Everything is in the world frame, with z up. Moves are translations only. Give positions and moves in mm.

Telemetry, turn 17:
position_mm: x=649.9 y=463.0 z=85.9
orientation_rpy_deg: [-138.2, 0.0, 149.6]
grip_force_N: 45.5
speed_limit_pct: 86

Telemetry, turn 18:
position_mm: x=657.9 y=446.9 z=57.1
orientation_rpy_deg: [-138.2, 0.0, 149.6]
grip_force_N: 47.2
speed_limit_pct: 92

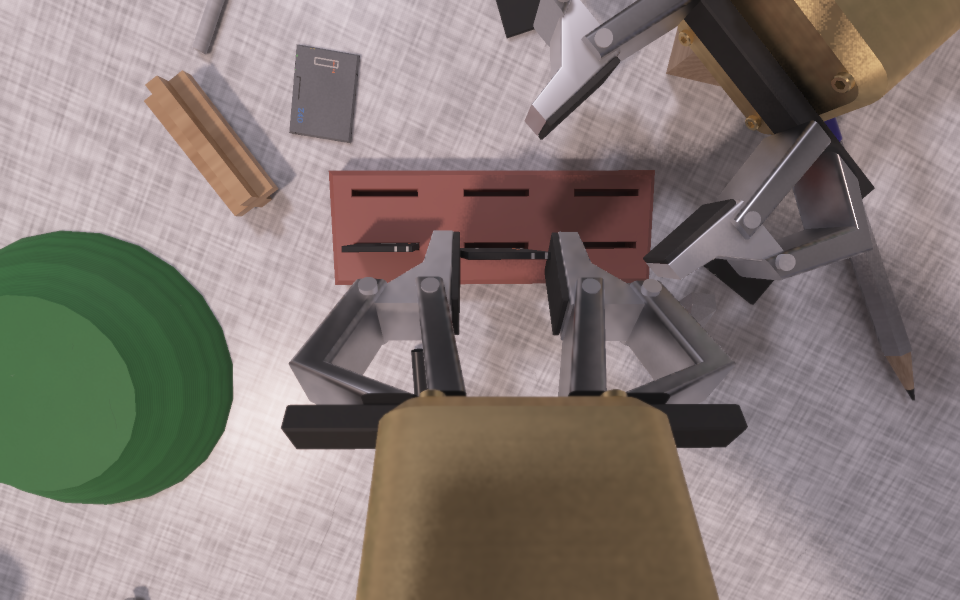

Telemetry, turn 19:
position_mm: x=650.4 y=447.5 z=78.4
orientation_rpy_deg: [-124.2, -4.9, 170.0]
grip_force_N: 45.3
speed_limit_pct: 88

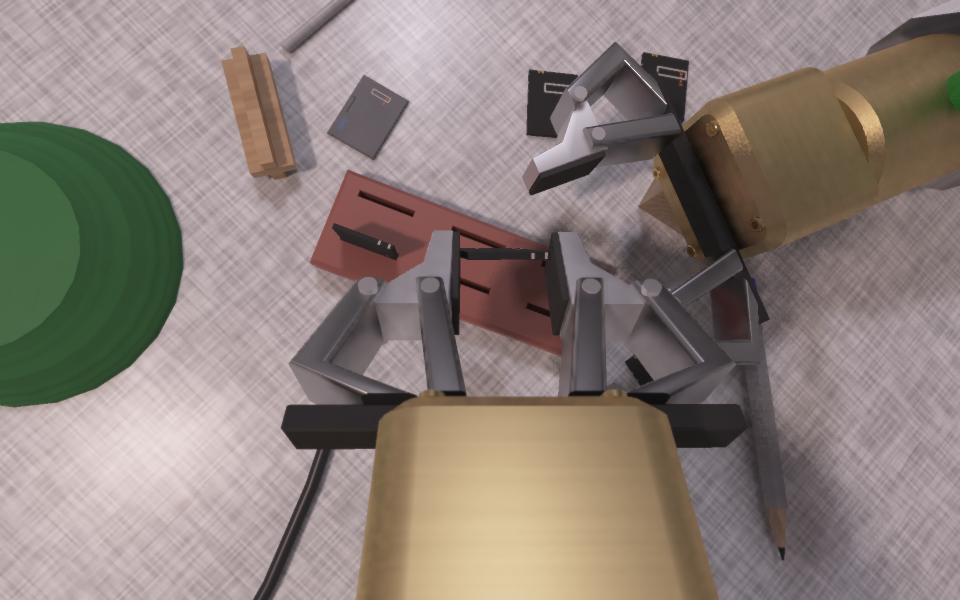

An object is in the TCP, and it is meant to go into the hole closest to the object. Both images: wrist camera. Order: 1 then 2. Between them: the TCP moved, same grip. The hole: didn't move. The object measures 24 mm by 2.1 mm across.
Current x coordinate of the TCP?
650.4
